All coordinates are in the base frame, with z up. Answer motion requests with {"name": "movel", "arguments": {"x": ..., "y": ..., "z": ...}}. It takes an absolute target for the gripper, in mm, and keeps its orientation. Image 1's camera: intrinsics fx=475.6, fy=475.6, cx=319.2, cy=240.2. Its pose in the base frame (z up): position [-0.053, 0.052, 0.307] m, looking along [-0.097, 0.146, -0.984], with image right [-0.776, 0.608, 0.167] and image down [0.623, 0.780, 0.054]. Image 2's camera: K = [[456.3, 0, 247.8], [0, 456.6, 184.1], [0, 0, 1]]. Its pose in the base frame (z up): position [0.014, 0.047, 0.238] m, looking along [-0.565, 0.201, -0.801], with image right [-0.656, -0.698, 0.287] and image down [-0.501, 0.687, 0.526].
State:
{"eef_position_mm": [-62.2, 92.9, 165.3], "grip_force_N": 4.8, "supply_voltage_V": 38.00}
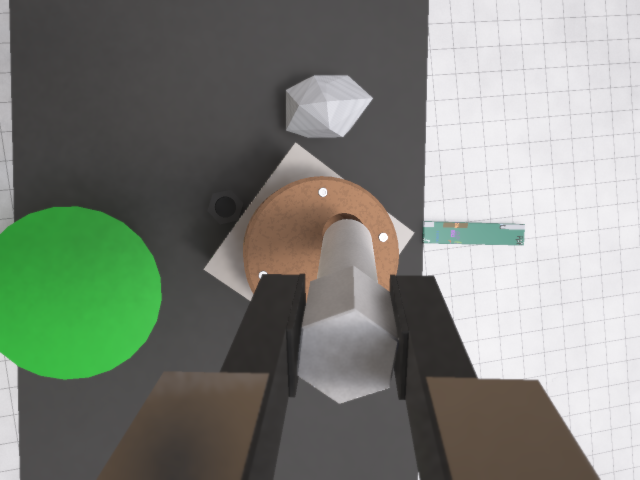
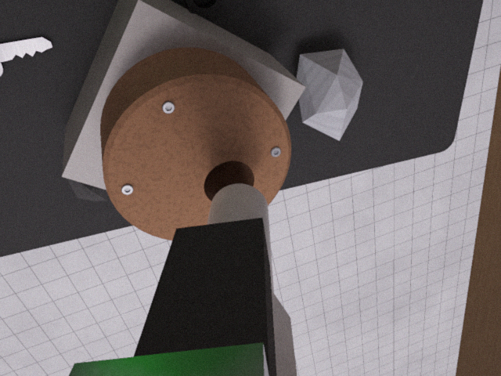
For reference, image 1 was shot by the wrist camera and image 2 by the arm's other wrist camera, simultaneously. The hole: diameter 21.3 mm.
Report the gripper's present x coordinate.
-62.2 mm
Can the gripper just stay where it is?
{"name": "movel", "arguments": {"x": -62.2, "y": 92.9, "z": 165.3}}
